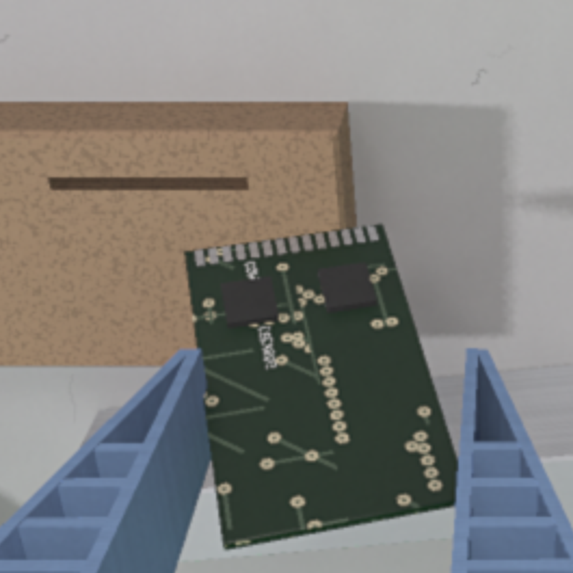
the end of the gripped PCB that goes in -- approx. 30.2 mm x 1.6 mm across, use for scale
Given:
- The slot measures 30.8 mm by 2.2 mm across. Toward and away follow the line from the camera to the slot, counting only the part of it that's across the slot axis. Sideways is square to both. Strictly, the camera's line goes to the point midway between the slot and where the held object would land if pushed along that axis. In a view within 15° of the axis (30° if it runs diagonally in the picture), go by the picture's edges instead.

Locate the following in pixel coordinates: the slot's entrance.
[148, 183]
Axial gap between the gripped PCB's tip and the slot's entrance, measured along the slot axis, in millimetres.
7 mm
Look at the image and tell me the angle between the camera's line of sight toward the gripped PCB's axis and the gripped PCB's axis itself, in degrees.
38.3
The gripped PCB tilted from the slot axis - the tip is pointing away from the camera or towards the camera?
Towards
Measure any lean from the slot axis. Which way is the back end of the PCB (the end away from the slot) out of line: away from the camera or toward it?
Away from the camera
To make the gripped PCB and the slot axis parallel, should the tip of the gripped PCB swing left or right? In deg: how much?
19.7 degrees right
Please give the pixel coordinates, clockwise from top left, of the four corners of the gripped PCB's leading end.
[183, 250], [382, 222], [383, 230], [185, 259]
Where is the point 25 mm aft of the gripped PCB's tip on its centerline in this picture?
[310, 350]
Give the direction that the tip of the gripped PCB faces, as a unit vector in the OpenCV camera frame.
[-0.26, -0.69, 0.68]
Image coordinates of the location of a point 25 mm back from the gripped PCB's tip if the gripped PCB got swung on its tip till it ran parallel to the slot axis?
[256, 320]
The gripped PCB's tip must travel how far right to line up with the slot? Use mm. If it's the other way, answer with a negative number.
-22
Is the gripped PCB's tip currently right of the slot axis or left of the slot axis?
Right
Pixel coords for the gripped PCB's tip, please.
[285, 240]
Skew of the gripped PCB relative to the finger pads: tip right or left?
Left
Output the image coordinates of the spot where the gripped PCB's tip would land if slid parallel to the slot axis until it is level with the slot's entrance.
[292, 220]
